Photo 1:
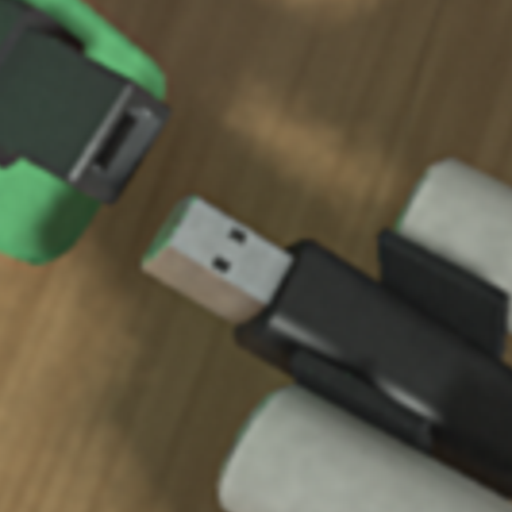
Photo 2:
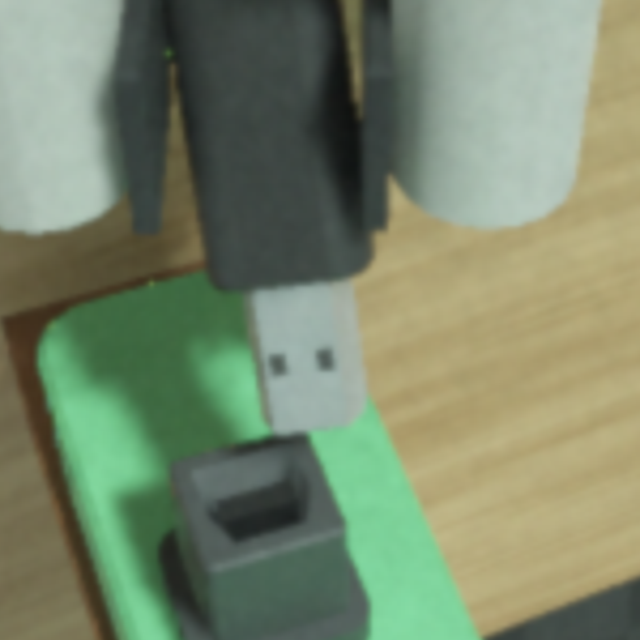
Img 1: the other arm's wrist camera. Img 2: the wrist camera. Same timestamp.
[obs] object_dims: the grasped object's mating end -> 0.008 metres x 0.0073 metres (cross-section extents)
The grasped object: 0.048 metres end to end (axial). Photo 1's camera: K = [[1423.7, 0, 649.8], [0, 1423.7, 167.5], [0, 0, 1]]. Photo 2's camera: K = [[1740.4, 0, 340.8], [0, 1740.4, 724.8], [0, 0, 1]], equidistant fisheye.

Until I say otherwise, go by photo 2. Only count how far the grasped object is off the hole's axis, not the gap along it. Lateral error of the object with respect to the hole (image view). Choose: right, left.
Right
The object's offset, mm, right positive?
4.9 mm
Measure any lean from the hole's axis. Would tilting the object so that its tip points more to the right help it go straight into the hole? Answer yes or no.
no
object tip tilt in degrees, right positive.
5
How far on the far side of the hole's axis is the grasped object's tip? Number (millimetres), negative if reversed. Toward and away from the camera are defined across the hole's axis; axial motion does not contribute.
+1.2
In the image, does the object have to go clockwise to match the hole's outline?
No.
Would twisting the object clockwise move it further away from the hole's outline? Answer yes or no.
Yes
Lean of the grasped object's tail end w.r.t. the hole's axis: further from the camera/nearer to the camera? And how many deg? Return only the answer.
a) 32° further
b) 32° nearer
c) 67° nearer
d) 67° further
a
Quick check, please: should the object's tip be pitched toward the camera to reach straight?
No
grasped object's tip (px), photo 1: (169, 226)
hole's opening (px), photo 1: (124, 146)
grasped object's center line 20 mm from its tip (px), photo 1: (331, 326)
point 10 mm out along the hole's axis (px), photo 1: (206, 190)
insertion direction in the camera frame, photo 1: [-0.88, -0.45, 0.13]
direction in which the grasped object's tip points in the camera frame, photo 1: [-0.74, -0.55, -0.39]
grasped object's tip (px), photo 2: (314, 414)
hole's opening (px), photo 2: (256, 494)
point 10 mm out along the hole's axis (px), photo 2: (250, 420)
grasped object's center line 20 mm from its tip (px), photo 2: (278, 164)
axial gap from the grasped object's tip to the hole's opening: 8.7 mm
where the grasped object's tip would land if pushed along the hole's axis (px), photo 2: (316, 478)
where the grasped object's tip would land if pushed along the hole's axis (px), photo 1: (97, 188)
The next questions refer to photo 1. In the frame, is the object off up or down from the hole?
down
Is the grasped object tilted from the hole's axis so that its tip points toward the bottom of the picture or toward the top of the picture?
up
